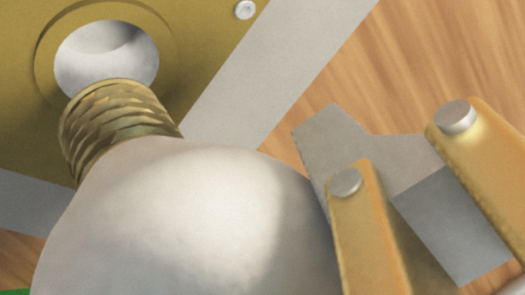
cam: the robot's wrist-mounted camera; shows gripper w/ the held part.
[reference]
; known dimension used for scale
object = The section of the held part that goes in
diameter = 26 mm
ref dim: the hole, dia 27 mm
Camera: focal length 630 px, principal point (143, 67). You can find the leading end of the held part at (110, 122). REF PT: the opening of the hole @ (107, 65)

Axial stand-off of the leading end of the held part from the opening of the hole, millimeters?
16.9 mm
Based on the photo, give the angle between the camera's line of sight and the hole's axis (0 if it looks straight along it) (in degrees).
35 deg
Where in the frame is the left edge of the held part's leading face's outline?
(62, 136)
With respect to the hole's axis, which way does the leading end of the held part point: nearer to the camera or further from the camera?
Further
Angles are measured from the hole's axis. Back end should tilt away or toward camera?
away
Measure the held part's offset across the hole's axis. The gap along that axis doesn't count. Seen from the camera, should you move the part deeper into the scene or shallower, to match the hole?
Shallower
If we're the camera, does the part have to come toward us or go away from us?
toward us
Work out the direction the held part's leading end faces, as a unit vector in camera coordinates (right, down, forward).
[-0.30, -0.45, 0.84]
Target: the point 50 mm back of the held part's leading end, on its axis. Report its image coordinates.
(184, 276)
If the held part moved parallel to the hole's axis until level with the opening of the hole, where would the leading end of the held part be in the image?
(102, 81)
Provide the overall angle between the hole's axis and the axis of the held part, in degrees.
10 deg
